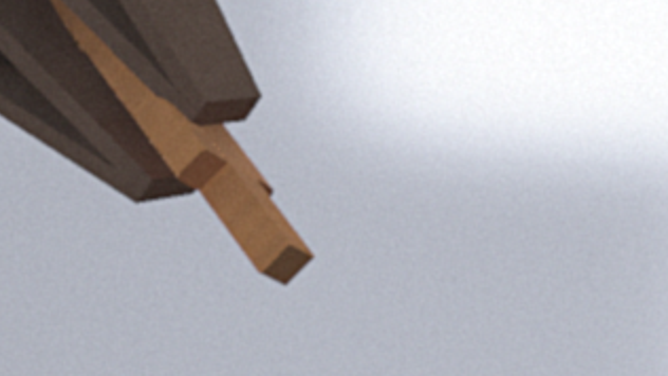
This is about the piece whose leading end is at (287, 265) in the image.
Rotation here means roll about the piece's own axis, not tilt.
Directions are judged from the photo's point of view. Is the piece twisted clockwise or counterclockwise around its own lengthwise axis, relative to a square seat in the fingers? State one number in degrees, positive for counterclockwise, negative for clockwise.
-19
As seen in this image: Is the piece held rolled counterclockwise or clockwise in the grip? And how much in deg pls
19 degrees clockwise
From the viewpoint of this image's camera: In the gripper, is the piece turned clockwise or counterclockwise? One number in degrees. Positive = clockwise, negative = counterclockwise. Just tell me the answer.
+19
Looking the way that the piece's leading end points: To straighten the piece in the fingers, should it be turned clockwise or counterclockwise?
clockwise
